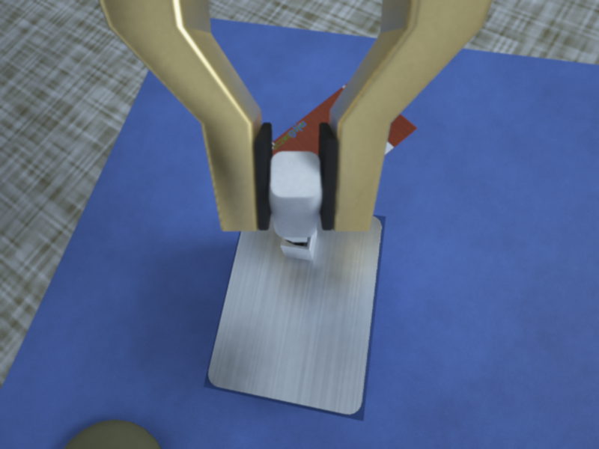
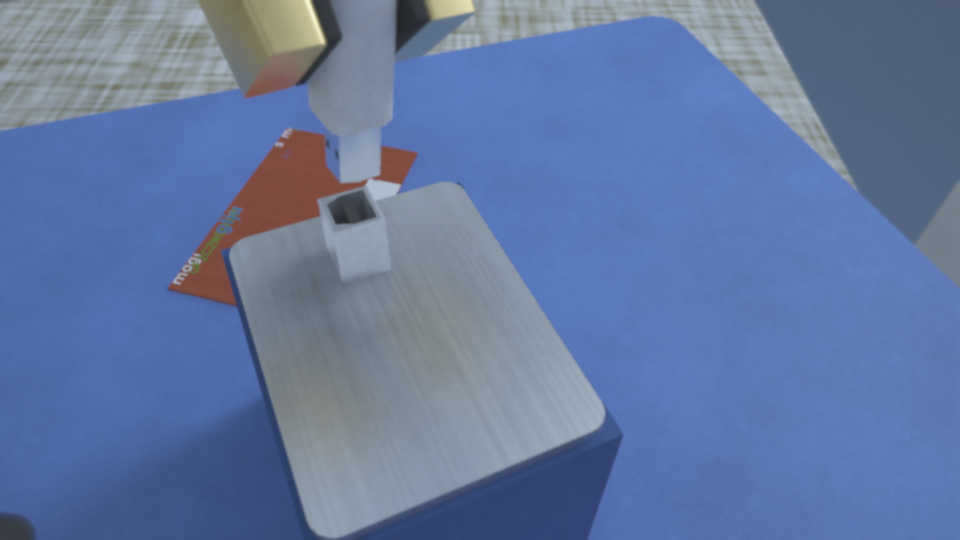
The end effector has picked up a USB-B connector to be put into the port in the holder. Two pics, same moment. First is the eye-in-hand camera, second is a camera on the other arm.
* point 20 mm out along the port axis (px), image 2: (337, 125)
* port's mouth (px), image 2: (350, 208)
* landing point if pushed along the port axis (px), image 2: (358, 215)
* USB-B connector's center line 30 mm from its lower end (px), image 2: (349, 13)

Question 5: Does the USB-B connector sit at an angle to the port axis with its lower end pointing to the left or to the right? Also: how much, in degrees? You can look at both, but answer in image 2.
left, 6°

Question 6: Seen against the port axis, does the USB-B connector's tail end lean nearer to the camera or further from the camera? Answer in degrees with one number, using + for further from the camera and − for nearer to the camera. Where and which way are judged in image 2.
1
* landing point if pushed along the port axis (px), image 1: (298, 240)

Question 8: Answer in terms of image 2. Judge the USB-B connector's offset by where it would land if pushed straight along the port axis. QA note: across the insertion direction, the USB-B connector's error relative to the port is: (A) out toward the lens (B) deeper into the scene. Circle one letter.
A

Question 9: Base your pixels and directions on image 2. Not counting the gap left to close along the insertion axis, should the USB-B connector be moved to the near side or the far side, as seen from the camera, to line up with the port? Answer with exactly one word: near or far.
far
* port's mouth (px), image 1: (297, 233)
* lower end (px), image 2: (351, 169)
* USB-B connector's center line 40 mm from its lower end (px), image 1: (295, 174)
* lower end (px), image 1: (295, 229)

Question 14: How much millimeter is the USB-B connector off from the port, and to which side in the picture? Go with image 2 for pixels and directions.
1.3 mm to the right

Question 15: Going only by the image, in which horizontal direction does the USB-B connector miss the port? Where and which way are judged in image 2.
Rightward

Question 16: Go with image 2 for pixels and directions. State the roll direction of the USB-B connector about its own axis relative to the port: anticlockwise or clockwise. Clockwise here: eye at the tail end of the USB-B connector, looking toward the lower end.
anticlockwise

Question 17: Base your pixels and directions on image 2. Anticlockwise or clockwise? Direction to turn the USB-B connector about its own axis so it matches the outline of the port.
clockwise
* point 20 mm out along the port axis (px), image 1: (291, 212)

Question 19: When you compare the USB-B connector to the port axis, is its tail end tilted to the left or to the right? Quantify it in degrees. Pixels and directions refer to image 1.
right, 5°

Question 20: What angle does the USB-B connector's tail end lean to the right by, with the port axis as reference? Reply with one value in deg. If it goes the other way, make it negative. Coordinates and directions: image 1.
5
